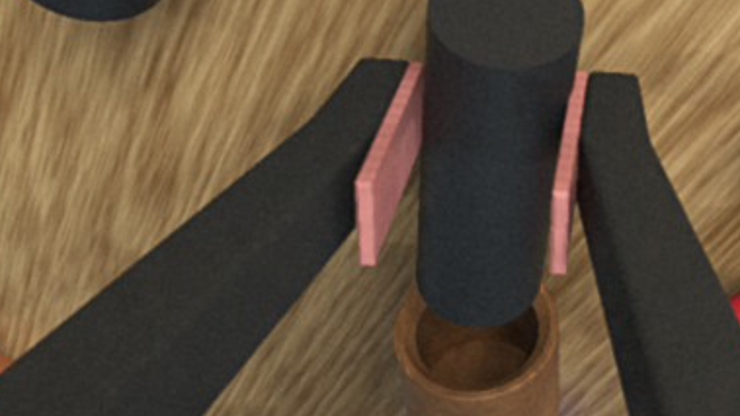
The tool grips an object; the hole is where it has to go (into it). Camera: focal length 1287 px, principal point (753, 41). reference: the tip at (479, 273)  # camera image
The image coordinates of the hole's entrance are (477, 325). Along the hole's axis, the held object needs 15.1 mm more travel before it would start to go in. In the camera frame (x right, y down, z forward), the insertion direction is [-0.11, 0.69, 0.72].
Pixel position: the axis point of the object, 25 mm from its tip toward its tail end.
(489, 177)
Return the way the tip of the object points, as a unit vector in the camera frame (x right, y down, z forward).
[-0.21, 0.68, 0.70]
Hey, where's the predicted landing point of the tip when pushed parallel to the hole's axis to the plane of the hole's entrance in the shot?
(484, 323)
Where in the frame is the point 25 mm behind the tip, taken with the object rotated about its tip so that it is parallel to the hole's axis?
(471, 177)
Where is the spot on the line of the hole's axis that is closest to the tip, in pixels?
(472, 275)
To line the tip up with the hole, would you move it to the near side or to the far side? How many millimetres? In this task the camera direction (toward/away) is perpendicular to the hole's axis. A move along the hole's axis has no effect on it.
Near side, 0.2 mm
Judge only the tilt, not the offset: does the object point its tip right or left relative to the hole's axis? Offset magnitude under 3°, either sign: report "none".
Left
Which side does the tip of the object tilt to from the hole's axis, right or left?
Left
